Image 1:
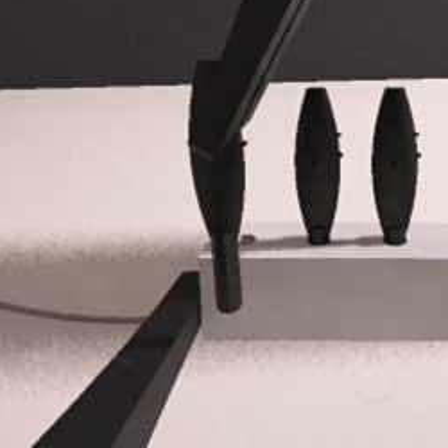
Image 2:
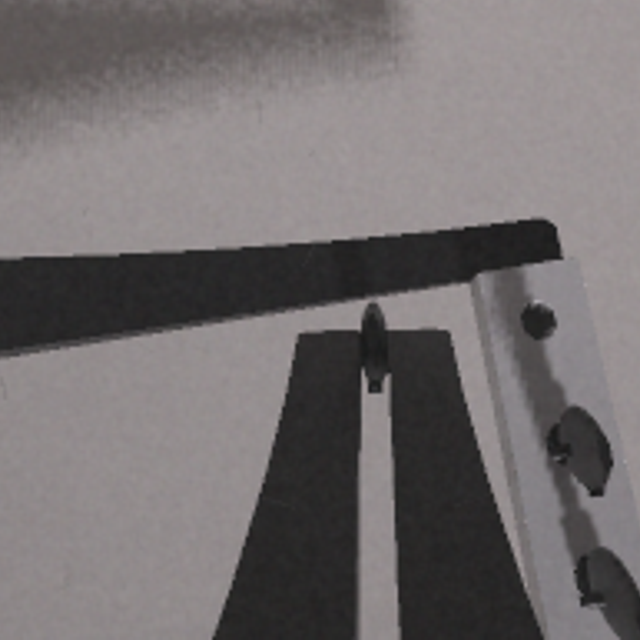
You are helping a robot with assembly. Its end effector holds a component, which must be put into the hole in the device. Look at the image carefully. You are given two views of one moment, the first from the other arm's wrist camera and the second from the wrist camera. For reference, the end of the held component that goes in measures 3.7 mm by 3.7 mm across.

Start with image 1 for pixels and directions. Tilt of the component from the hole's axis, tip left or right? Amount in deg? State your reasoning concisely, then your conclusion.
Tip at [229, 306]
30 mm back along its center line: [213, 119]
If it were straight, that would be at [222, 118]
The difference has a component of 8.3 px left
At about 6.93 px/mm, that's 8.3 / 6.93 = 1.2 mm
Its back end leans asin(1.2 / 30) = 2° that way, so its tip points right
=> 2 degrees right

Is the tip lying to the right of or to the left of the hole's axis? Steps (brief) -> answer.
Tip at [229, 306], hole at [243, 239]
Gap along the axis ≈ 0.2 mm
Pushed straight in, it lands at [229, 308]
Its miss has a component of 16.2 px left
Scale that way ≈ 5.96 px/mm
Offset = 16.2 / 5.96 = 2.7 mm
=> Left

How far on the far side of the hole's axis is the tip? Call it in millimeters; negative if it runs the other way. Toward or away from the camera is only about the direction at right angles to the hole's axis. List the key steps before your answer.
Tip at [229, 306], hole at [243, 239]
Gap along the axis ≈ 0.2 mm
Pushed straight in, it lands at [229, 308]
Its miss has a component of 66.1 px to the near side
Scale that way ≈ 3.12 px/mm
Offset = 66.1 / 3.12 = 21.2 mm
=> -21.2

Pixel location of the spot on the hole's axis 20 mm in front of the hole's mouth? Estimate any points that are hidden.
[239, 137]

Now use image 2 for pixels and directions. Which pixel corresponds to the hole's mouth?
[538, 320]

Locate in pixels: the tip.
[376, 362]

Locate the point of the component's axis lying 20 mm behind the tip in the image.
[375, 349]

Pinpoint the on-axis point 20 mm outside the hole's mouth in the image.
[559, 309]

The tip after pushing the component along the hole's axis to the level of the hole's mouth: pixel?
[376, 362]

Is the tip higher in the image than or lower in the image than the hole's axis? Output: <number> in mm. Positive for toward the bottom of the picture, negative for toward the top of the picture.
4.8

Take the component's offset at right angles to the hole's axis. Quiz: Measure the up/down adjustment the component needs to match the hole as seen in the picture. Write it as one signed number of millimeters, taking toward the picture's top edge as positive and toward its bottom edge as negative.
+4.8 mm
